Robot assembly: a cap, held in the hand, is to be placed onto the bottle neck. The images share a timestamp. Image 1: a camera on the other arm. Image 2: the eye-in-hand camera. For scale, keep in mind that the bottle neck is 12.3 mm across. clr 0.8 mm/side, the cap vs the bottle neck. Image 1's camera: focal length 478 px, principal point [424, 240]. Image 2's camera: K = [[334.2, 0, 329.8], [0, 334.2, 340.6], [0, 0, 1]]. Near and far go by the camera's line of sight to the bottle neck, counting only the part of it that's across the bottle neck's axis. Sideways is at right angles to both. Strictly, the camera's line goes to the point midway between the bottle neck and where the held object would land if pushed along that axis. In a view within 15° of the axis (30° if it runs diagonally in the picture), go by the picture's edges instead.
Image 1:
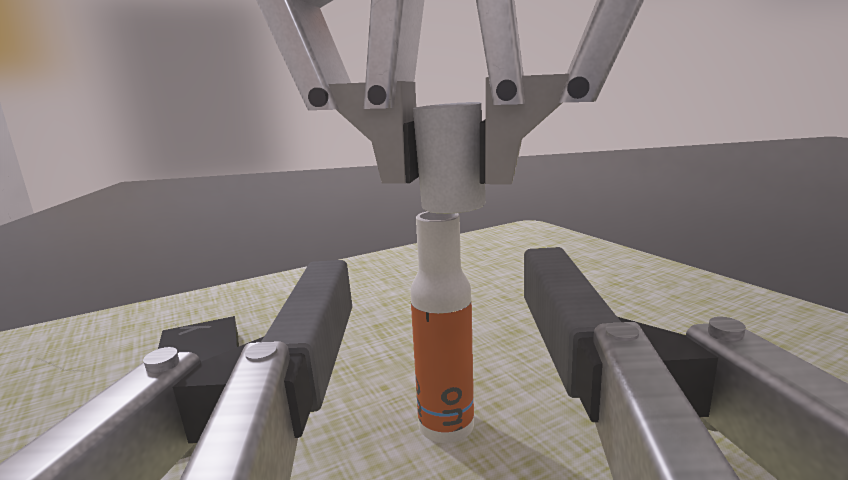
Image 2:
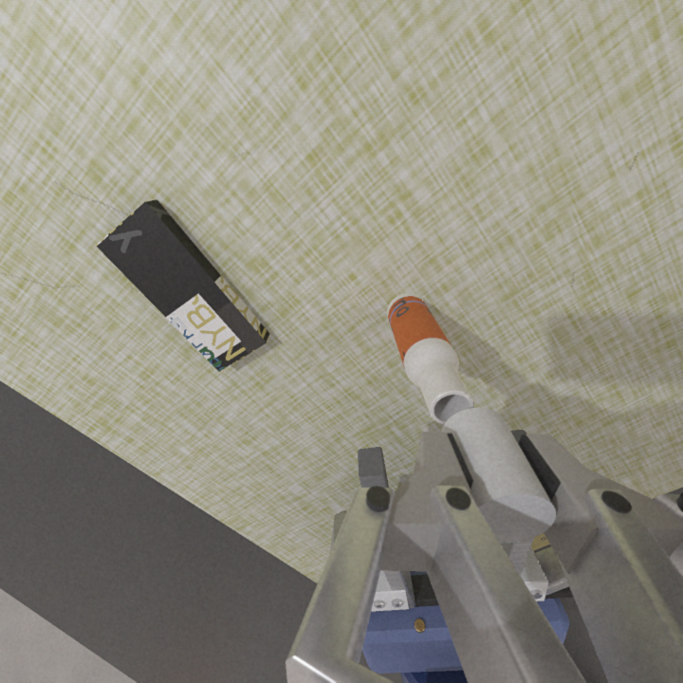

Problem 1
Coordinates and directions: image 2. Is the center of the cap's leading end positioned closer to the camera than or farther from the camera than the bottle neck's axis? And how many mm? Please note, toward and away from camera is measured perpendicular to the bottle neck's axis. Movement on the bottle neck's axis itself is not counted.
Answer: 6.3 mm farther
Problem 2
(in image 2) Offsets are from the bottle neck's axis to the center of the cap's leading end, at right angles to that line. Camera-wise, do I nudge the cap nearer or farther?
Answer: nearer
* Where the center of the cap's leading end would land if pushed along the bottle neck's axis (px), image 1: [454, 219]
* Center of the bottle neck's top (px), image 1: [437, 215]
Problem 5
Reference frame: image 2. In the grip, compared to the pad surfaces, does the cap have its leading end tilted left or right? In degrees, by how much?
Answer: 2 degrees right
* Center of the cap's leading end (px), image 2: [472, 430]
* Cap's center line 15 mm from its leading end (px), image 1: [449, 148]
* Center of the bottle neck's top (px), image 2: [451, 408]
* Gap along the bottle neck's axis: 4.0 mm
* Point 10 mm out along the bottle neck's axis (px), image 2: [463, 434]
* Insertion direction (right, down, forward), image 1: [0.05, 0.95, 0.30]
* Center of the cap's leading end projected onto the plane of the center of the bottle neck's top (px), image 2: [467, 420]
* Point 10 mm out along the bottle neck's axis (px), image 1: [436, 180]
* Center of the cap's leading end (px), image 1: [453, 205]
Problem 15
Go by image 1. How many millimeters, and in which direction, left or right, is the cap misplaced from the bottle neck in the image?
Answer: 4.5 mm, right
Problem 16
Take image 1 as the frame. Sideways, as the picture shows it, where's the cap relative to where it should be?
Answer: Too far right
